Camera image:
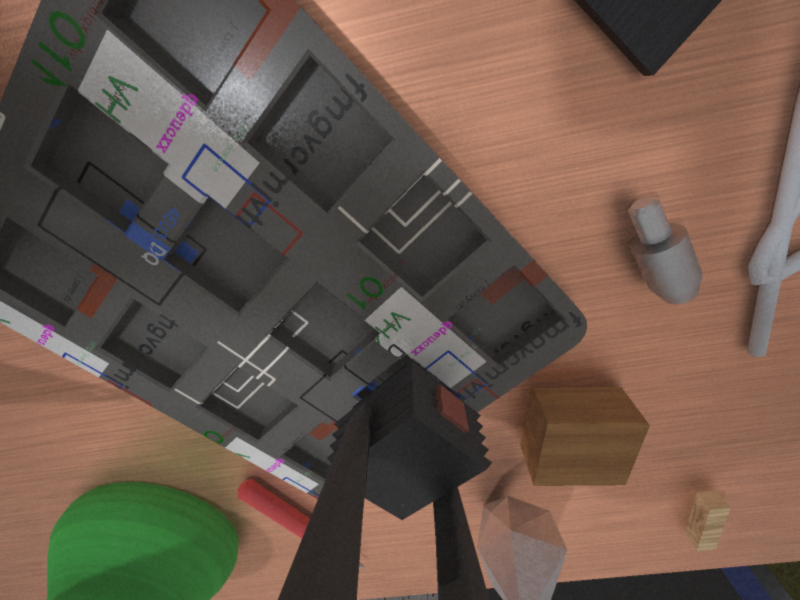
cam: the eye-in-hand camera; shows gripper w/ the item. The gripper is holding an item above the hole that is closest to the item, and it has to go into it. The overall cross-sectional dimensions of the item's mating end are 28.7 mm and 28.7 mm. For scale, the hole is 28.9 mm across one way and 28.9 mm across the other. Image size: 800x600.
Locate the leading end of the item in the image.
(406, 403)
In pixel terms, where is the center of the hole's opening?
(406, 396)
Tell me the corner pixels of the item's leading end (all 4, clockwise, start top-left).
(355, 404), (406, 363), (457, 403), (406, 439)
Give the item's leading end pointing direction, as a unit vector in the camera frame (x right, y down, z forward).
[0.01, -0.48, 0.88]
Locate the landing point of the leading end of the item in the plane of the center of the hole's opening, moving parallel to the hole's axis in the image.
(406, 390)
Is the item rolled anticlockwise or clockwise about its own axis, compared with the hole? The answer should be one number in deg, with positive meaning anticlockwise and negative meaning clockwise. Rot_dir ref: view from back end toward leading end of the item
0
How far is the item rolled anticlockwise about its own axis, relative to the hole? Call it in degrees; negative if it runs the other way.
0
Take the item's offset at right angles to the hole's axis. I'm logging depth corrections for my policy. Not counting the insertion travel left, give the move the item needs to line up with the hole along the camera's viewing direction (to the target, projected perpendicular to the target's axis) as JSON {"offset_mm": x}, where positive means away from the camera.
{"offset_mm": 3}
